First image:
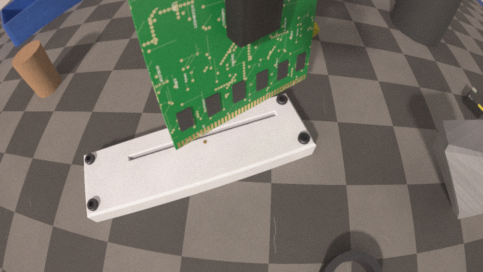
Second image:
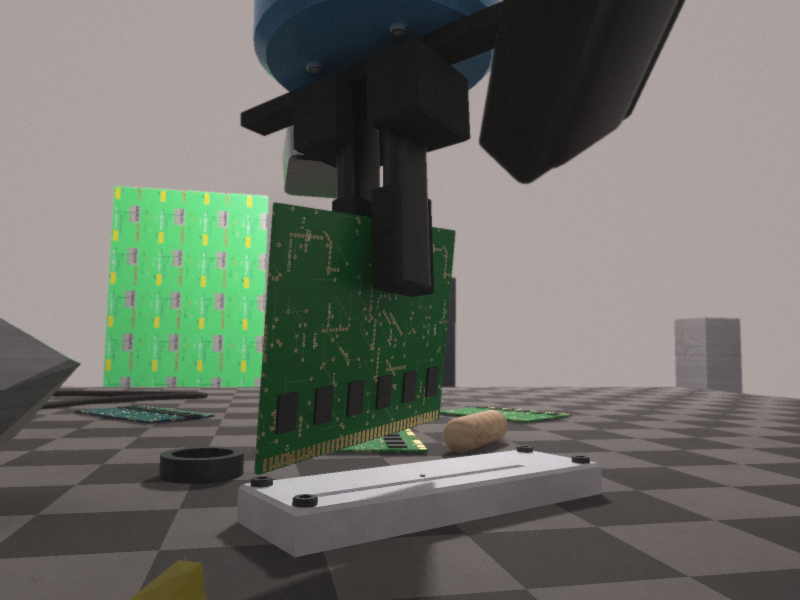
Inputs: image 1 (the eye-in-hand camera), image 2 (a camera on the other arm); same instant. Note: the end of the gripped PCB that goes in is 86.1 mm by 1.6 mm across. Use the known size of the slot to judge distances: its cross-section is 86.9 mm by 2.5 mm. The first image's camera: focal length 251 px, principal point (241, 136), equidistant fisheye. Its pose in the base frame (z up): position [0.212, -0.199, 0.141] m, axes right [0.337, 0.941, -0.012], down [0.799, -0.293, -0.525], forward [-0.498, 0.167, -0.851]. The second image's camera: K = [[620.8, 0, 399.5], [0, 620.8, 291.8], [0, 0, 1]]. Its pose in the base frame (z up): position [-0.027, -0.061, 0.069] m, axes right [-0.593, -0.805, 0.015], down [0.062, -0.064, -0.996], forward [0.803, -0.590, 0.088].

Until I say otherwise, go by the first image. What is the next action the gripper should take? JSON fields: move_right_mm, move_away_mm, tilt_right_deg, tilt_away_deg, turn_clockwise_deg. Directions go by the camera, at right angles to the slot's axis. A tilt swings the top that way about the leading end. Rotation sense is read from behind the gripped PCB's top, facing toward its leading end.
{"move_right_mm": -26.2, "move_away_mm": -4.0, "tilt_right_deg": 0, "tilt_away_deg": -9, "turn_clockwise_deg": 18}
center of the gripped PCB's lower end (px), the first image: (249, 108)
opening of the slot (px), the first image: (202, 135)
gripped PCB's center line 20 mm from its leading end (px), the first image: (248, 76)
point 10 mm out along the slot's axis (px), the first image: (200, 124)
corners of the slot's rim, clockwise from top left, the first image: (131, 155), (272, 111), (274, 115), (131, 159)
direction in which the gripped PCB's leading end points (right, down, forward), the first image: [0.03, 0.65, 0.76]
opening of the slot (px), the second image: (431, 478)
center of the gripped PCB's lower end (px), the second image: (363, 441)
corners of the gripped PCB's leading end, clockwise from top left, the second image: (260, 472), (432, 419), (436, 420), (264, 473)
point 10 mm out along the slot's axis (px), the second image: (431, 448)
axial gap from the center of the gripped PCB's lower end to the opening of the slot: 0.0139 m
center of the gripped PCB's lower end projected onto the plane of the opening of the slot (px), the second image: (362, 487)
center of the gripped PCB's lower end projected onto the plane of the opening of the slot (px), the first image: (249, 123)
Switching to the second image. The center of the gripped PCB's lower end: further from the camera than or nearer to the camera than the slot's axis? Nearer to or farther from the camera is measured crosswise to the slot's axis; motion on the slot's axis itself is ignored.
nearer
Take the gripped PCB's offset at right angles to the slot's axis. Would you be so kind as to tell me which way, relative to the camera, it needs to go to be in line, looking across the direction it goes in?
Away from the camera
